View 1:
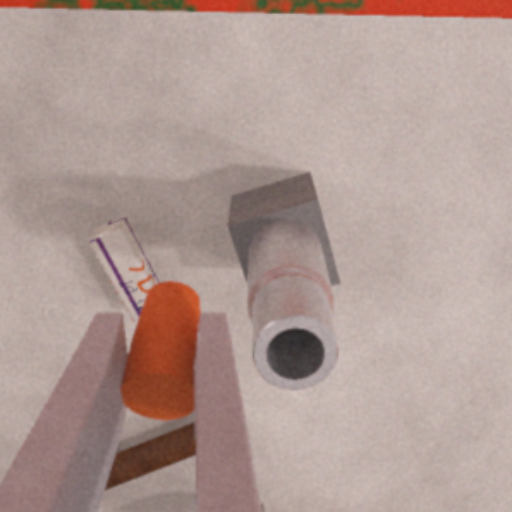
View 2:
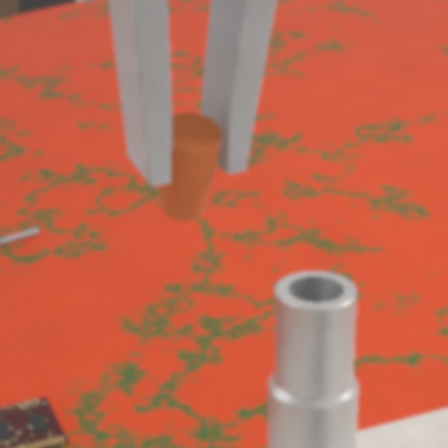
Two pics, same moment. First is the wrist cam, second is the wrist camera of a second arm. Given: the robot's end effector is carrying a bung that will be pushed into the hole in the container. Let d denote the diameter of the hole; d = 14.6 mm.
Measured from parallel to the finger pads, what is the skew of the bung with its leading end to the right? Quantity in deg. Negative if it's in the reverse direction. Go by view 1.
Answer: 2
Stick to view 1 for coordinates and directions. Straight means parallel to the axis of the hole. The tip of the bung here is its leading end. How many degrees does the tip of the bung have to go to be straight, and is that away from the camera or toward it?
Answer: 22°, away from the camera
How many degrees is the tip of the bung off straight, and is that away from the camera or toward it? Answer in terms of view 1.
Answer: 22°, toward the camera
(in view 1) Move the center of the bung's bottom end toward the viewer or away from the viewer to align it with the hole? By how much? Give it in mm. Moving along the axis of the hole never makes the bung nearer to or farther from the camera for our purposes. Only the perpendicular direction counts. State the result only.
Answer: away, 21.6 mm
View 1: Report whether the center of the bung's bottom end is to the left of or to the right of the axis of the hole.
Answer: left
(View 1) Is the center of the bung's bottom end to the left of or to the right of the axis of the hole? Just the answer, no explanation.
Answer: left
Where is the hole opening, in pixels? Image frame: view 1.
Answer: x=295, y=354
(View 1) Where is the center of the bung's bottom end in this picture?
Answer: x=173, y=300
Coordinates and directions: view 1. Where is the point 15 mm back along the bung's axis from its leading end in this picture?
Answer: x=165, y=355
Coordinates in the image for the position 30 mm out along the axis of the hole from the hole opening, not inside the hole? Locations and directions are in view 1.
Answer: x=302, y=422
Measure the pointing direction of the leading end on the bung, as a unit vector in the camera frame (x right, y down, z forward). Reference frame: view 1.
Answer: [0.04, -0.77, 0.64]
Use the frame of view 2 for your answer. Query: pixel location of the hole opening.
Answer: x=316, y=289
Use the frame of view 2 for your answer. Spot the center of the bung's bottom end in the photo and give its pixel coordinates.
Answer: x=182, y=206
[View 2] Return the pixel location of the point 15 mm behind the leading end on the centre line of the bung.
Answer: x=187, y=162
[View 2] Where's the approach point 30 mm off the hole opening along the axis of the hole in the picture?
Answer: x=319, y=180
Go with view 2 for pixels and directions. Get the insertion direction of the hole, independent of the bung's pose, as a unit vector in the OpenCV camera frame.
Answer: [0.00, 0.81, 0.58]
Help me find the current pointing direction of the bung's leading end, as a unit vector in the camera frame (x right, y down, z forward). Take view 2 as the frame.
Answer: [-0.14, 0.55, 0.82]
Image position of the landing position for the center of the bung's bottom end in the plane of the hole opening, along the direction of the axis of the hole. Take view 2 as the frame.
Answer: x=185, y=272
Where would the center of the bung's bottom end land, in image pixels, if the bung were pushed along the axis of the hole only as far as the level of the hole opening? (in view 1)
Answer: x=181, y=267
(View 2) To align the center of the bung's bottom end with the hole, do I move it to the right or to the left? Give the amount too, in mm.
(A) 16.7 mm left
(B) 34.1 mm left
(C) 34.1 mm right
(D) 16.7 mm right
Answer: C
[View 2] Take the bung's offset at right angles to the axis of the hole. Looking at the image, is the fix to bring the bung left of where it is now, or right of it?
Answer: The fix is to bring it right.
